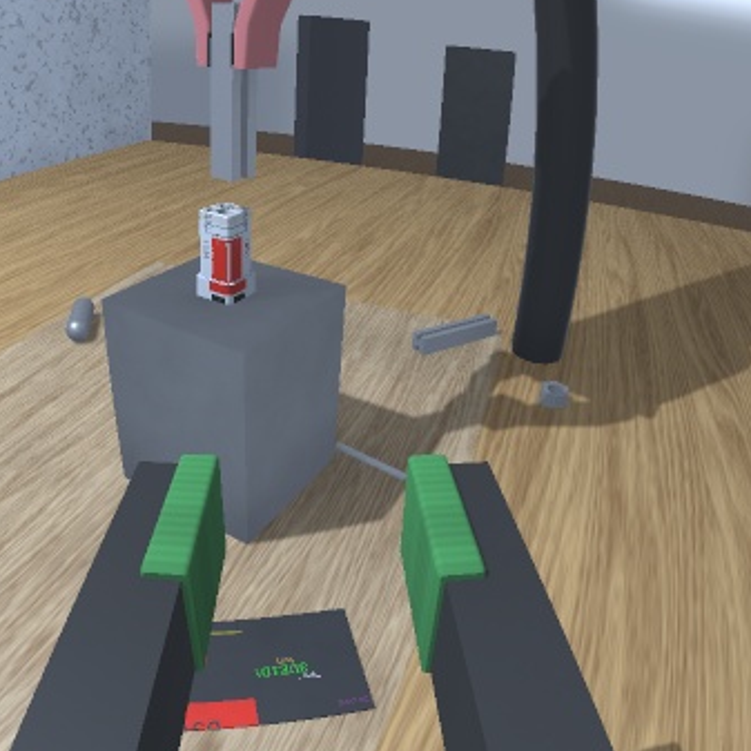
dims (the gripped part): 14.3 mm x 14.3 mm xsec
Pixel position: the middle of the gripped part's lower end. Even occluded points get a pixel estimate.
(232, 176)

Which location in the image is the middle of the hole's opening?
(225, 209)

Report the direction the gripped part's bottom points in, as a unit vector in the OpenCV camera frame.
[-0.03, 0.94, 0.34]

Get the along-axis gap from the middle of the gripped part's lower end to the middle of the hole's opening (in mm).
15.8 mm

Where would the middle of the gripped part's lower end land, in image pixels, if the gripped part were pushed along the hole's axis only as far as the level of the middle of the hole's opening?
(232, 210)

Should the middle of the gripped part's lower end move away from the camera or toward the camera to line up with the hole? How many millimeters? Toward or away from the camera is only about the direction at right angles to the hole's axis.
Can't tell exactly from this view: somewhere between 5.0 mm toward and 11.0 mm away. I'd look again from closer, or from another side.

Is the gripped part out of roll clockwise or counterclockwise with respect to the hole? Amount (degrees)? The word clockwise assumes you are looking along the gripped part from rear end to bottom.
Hard to tell from this view: somewhere between 30° clockwise and 3° counterclockwise. A closer look or another angle would help.
